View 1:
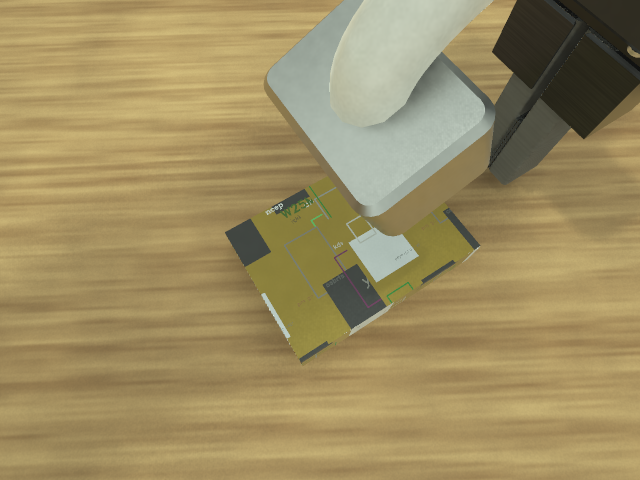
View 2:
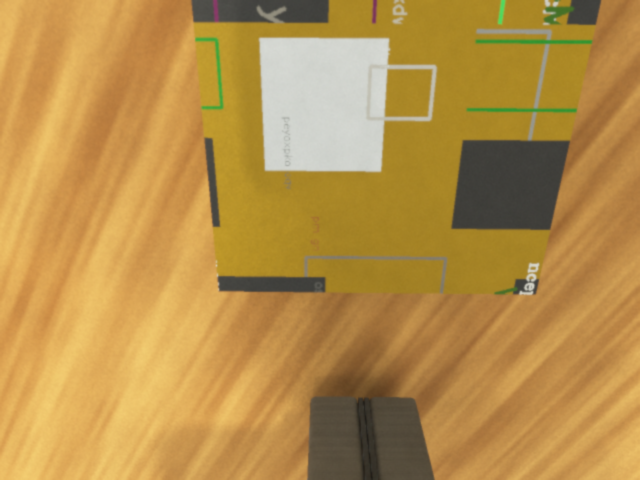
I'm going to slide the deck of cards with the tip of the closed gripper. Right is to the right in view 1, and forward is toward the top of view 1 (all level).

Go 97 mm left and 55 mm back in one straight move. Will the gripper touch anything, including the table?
Yes.
